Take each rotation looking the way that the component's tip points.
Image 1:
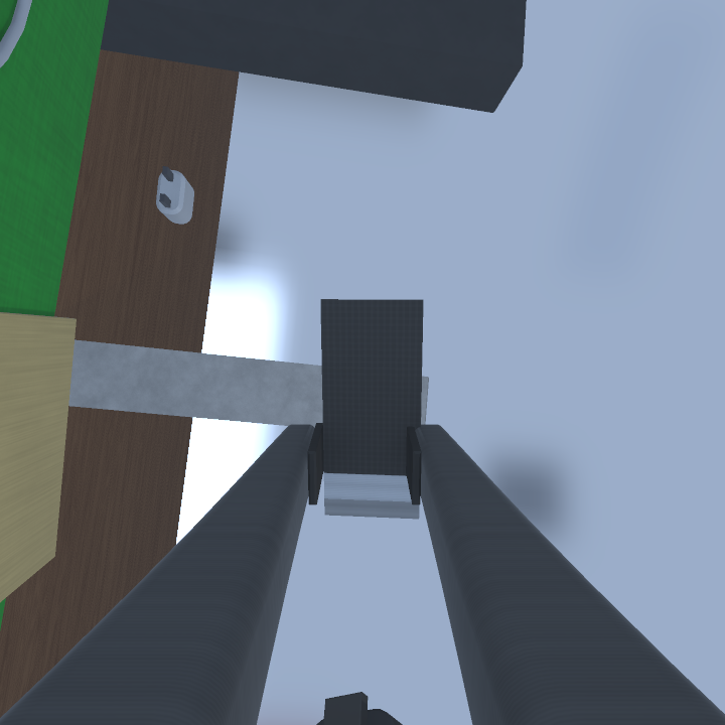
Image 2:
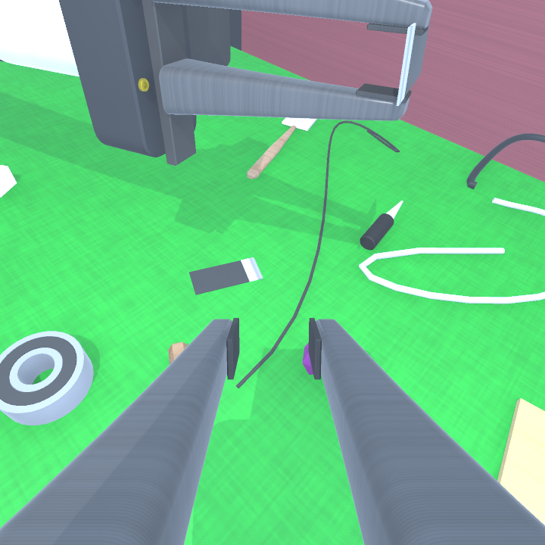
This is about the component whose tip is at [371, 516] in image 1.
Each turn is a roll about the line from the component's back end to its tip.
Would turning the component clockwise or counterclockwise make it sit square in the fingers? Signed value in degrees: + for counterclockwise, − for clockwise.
5

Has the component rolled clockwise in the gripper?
yes
